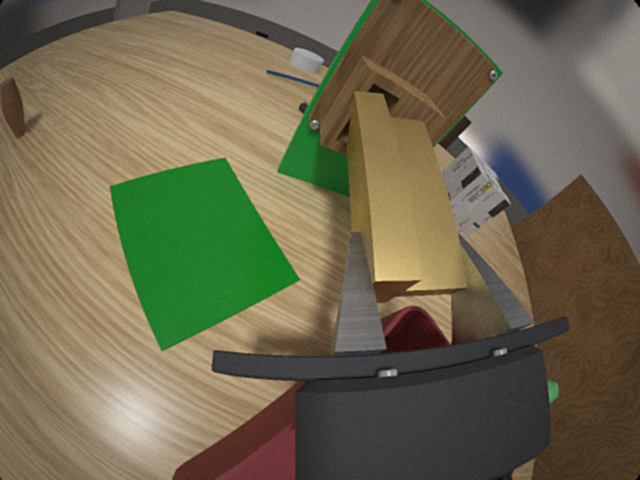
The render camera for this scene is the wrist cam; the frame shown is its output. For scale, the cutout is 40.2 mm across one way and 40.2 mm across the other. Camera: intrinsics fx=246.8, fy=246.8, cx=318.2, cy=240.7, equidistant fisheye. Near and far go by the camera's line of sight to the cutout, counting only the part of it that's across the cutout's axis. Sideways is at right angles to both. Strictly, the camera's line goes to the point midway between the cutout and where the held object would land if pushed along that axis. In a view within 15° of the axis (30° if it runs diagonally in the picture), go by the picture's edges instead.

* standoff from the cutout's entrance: 0.0102 m
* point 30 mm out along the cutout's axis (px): [396, 162]

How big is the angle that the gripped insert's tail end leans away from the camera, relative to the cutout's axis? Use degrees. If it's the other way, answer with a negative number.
9

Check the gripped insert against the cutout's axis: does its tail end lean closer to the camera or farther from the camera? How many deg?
9 deg farther
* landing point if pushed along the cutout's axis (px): [382, 115]

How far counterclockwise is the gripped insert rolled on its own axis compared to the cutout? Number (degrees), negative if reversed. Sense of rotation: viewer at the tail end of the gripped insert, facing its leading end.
25

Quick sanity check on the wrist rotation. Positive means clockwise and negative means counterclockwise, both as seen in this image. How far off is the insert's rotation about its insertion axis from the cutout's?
-25°
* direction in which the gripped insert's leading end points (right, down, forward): [0.02, -0.92, 0.40]
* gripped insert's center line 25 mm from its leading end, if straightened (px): [398, 153]
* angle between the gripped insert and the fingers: 10 deg

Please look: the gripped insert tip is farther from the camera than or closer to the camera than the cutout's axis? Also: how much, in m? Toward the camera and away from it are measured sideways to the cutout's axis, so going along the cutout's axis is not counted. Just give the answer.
0.0086 m closer

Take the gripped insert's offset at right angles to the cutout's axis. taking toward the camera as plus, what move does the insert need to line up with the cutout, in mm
-8.6 mm
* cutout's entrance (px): [383, 129]

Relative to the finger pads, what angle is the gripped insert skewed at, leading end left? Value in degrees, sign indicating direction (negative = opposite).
-1
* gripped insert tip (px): [386, 124]

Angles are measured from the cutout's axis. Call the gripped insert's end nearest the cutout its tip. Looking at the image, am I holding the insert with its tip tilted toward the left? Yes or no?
No

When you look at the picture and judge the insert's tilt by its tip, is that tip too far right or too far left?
The tip is too far right.
